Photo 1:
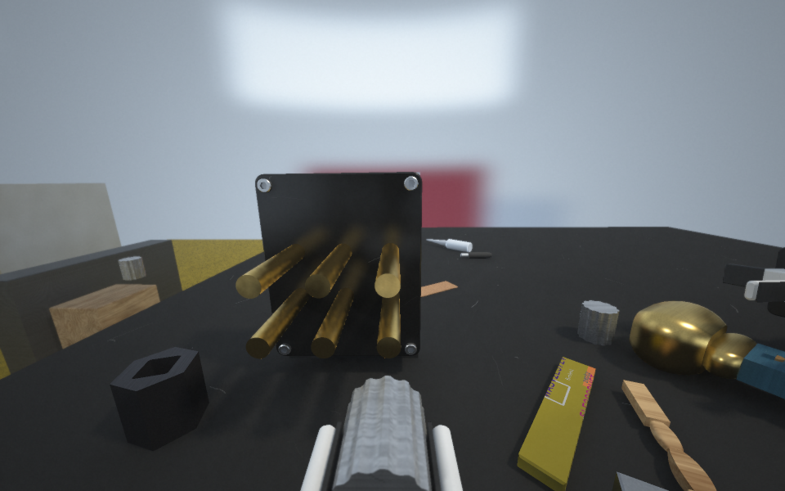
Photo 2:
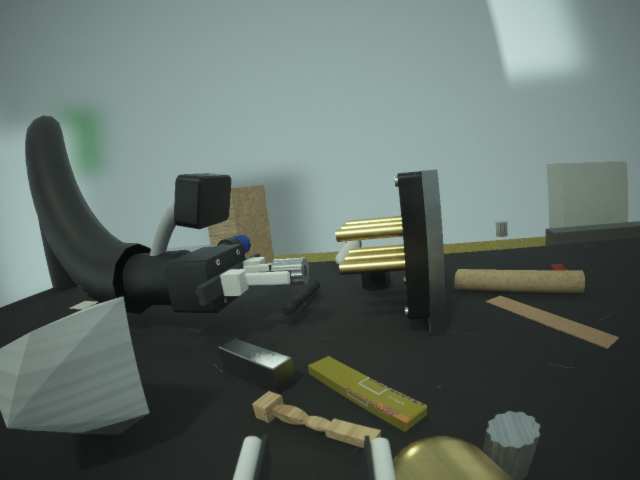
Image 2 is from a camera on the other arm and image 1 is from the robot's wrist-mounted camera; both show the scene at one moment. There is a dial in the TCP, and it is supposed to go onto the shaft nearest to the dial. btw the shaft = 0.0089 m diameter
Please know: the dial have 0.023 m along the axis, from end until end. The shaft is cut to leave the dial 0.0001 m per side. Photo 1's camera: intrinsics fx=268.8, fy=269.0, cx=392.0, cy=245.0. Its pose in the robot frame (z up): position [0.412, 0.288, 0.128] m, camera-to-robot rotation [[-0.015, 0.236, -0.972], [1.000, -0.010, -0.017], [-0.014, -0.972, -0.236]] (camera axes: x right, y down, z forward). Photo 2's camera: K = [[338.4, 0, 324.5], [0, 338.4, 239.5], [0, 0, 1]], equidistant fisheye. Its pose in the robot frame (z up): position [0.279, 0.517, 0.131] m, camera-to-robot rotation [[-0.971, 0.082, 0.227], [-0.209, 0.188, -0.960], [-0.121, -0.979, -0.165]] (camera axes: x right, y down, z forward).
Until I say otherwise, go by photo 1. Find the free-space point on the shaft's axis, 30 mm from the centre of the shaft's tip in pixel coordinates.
[385, 418]
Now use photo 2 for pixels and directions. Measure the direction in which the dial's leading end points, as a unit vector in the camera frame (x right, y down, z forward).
[0.97, -0.08, -0.23]
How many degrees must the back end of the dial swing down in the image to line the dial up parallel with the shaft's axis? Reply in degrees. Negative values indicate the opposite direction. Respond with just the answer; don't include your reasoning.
0
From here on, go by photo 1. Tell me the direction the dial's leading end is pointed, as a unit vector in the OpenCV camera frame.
[0.01, -0.24, 0.97]
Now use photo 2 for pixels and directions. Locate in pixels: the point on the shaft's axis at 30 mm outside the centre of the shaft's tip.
[301, 271]
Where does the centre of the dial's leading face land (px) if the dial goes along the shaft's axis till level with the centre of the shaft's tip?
[340, 268]
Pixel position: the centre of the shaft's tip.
[340, 268]
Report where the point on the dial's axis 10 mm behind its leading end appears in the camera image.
[292, 271]
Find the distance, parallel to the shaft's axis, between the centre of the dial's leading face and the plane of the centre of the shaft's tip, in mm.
26.8 mm
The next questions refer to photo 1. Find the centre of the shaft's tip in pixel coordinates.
[388, 347]
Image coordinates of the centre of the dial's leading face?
[385, 407]
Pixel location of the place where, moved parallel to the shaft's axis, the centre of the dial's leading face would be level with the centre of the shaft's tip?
[388, 347]
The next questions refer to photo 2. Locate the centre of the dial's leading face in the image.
[305, 270]
